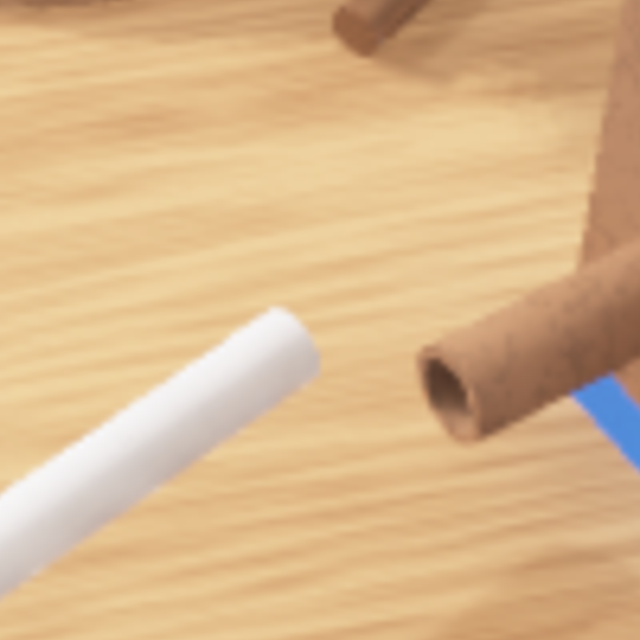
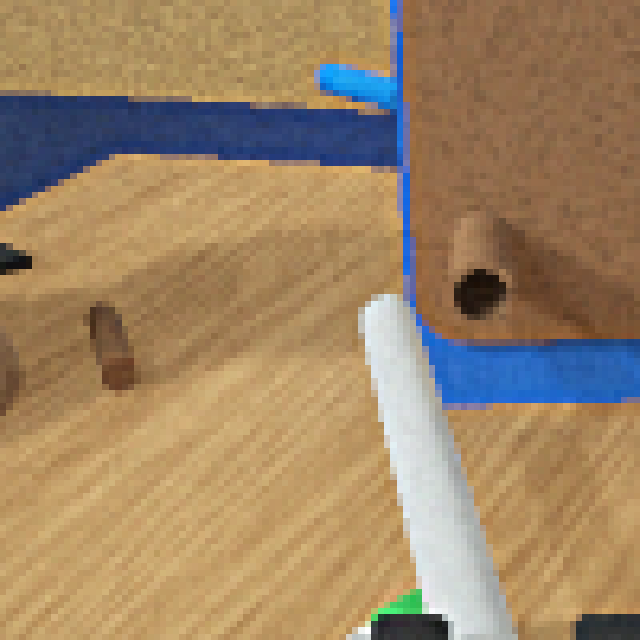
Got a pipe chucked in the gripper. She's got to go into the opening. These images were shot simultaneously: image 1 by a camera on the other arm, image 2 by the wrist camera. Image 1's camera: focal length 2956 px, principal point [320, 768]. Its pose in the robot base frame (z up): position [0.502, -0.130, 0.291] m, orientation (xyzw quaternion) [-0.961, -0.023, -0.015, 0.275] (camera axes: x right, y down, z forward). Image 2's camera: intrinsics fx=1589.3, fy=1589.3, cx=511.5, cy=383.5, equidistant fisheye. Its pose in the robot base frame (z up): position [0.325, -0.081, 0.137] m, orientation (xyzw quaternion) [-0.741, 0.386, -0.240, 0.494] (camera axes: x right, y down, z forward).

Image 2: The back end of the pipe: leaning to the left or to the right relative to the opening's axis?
right
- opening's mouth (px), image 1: [448, 395]
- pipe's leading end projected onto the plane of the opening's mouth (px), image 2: [392, 299]
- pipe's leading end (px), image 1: [293, 344]
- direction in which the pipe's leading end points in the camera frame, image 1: [0.73, -0.56, 0.40]
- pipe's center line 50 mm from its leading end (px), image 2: [423, 453]
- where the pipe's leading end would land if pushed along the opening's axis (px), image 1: [369, 307]
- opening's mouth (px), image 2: [481, 295]
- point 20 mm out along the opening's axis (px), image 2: [478, 340]
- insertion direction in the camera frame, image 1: [0.83, -0.46, 0.32]
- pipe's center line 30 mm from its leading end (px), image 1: [80, 492]
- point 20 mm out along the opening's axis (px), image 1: [290, 476]
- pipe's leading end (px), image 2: [387, 321]

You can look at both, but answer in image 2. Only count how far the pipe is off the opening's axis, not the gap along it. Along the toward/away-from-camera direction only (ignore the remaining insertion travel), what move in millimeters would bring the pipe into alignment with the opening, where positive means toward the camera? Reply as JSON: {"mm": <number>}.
{"mm": 2.6}

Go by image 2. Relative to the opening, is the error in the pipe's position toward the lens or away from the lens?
Away from the lens
